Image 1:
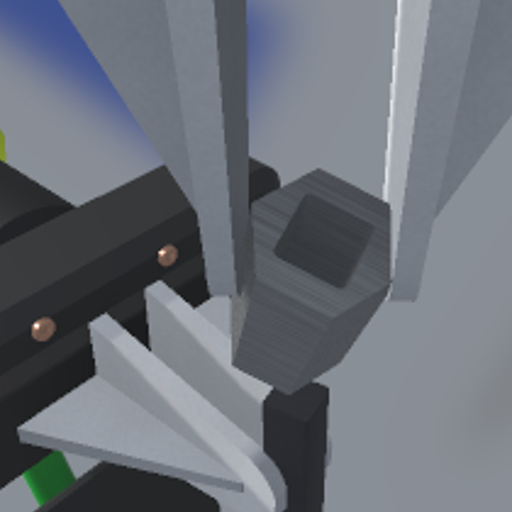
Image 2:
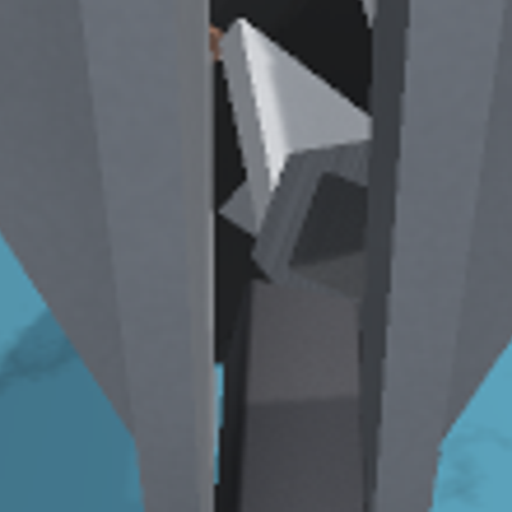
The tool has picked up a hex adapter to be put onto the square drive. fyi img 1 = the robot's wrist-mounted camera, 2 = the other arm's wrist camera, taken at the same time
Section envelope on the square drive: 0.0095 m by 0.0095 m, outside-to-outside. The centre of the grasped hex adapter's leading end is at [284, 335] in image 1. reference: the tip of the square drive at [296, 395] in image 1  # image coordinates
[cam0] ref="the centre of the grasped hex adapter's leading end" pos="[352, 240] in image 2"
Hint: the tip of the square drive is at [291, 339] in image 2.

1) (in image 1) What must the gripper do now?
Tilt the hex adapter's rear end 8° to the left and 29° away from the viewer, pivoting on its leading end. Turn it 4° clockwise, as seen from its rear end. Shift the hex adapter 2.1 mm to the right and 5.4 mm away from the viewer. Then push it straight on.
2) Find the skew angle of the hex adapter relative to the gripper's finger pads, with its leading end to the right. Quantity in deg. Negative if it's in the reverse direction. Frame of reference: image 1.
-9
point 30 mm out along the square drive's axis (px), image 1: [298, 266]
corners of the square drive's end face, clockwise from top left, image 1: [285, 370], [330, 387], [307, 422], [260, 403]
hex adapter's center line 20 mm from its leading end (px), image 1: [303, 290]
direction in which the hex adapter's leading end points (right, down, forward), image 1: [-0.18, 0.39, 0.90]
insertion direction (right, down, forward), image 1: [-0.03, 0.79, 0.61]
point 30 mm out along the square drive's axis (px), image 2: [295, 170]
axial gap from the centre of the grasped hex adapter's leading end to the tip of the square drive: 19.9 mm
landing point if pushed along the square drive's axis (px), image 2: [356, 359]
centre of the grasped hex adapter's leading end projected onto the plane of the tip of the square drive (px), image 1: [284, 417]
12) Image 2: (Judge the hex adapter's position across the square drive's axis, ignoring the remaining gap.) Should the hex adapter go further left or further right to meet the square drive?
left
